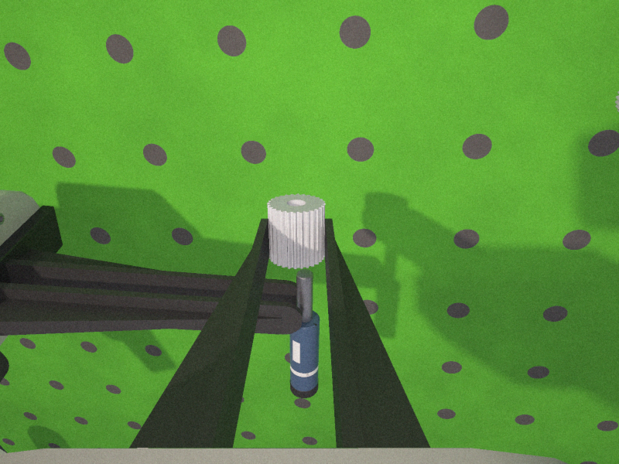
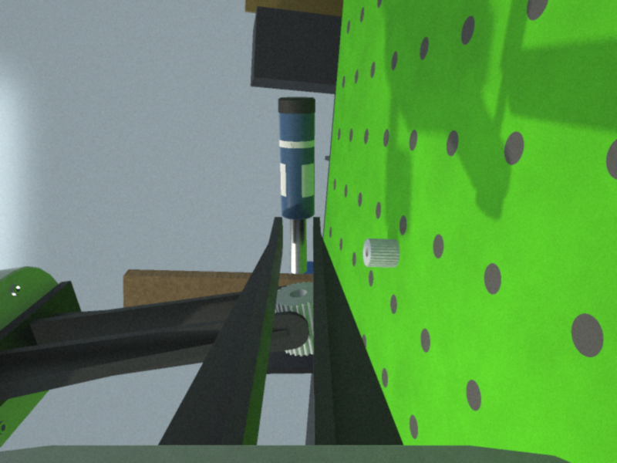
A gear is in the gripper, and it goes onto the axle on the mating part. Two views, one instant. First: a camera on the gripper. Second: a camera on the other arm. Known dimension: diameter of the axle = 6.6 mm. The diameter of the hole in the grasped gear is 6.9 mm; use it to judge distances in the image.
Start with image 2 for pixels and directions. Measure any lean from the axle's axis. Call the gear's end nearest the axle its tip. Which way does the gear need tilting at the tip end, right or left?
Right
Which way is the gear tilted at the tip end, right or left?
Left
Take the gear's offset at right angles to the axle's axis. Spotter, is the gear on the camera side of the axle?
Yes
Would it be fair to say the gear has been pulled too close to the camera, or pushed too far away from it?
pulled
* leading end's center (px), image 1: (296, 256)
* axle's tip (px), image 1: (304, 273)
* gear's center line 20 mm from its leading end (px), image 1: (296, 206)
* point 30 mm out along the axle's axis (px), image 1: (305, 205)
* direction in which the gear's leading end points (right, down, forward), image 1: [0.00, 0.93, 0.38]
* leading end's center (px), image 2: (298, 293)
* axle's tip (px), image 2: (298, 271)
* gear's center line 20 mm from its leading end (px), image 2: (306, 338)
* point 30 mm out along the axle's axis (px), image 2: (299, 338)
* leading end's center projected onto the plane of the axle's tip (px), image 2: (297, 274)
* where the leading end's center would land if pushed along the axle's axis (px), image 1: (297, 273)
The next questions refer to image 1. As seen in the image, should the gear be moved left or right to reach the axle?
Right
